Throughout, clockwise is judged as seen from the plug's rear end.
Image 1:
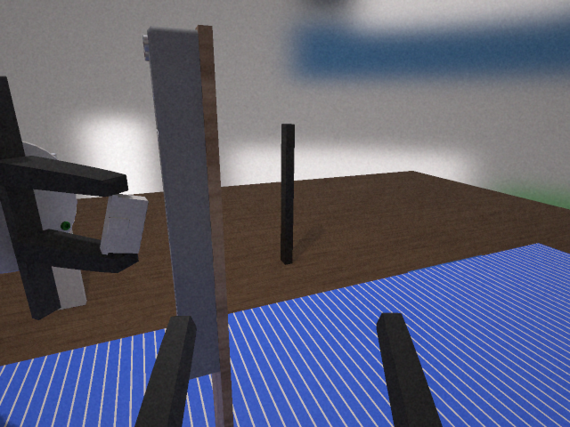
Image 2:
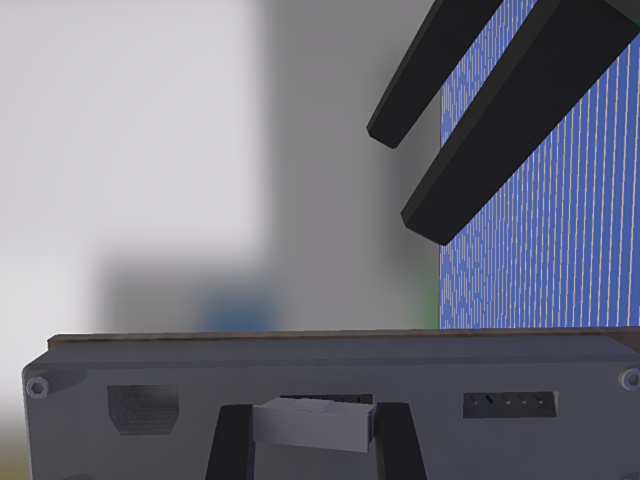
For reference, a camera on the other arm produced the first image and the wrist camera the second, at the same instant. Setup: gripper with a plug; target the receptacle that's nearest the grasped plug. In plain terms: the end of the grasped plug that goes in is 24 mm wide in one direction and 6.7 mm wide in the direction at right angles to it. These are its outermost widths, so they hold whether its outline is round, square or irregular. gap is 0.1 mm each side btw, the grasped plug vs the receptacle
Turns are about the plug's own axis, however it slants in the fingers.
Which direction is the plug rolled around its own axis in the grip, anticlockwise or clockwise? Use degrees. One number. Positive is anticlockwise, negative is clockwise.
-2
